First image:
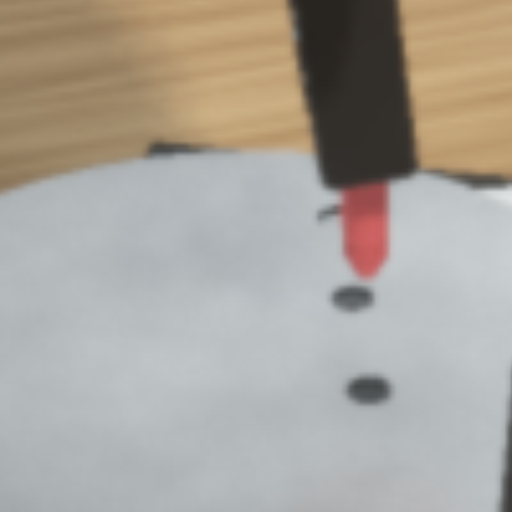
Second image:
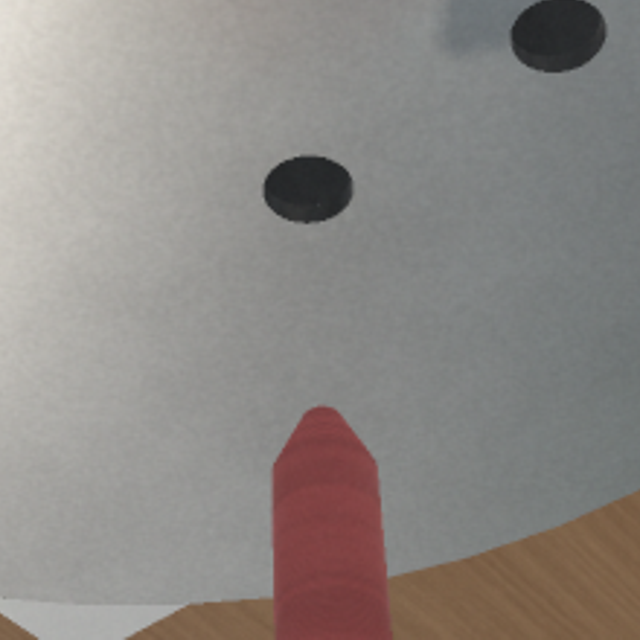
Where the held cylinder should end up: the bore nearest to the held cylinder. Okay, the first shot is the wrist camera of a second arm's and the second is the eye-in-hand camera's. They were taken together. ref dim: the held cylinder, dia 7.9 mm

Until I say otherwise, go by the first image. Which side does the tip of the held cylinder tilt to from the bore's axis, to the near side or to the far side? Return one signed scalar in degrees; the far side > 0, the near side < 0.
0
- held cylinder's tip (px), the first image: (366, 274)
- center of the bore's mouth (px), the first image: (369, 389)
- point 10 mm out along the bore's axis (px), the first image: (368, 343)
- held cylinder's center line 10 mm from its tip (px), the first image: (365, 225)
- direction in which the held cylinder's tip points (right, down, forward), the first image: [0.01, 0.84, 0.54]
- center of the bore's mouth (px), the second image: (308, 189)
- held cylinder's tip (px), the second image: (322, 419)
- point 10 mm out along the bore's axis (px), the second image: (313, 275)
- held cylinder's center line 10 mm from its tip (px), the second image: (328, 538)
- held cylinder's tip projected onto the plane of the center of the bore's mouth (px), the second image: (308, 189)
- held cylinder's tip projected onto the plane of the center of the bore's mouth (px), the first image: (368, 389)
